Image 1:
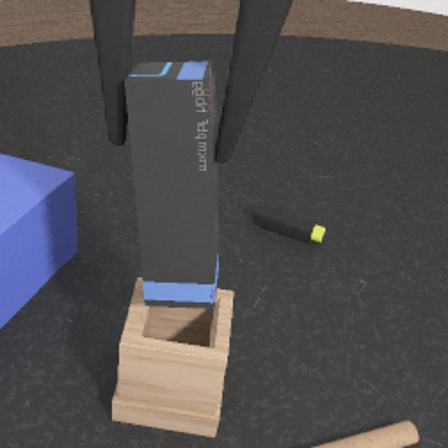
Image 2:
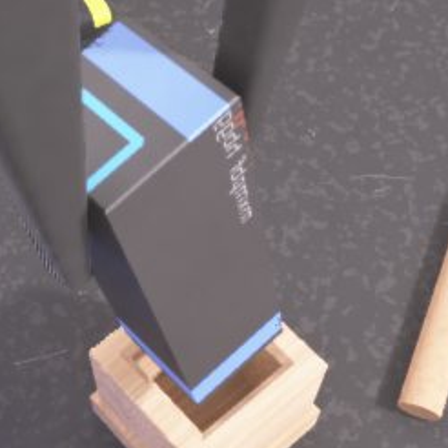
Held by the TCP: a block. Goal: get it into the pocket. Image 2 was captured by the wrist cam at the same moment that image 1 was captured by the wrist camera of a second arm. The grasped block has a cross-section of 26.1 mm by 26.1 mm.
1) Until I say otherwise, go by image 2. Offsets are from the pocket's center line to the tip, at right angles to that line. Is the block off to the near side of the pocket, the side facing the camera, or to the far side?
far

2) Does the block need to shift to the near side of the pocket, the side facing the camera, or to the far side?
near
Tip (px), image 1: [183, 289]
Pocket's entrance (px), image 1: [180, 315]
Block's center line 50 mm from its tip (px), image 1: [177, 169]
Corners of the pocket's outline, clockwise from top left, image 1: [152, 289], [215, 299], [209, 344], [141, 333]
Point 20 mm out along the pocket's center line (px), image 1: [184, 277]
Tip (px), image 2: [203, 333]
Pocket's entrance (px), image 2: [206, 358]
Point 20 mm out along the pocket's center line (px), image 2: [208, 324]
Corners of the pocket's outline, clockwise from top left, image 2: [129, 353], [209, 290], [283, 362], [202, 431]
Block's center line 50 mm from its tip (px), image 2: [162, 226]
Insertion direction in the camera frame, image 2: [0.10, 0.41, 0.91]
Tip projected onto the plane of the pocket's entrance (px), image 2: [202, 354]
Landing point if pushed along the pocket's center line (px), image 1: [180, 313]

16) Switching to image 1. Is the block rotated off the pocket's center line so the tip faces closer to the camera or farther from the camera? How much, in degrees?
Closer, 7°

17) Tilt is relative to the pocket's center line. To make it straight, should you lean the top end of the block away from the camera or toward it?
toward

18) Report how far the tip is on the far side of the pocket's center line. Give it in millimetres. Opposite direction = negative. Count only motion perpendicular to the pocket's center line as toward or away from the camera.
1.4

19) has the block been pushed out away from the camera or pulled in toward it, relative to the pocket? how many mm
pushed out away from the camera, 1.4 mm
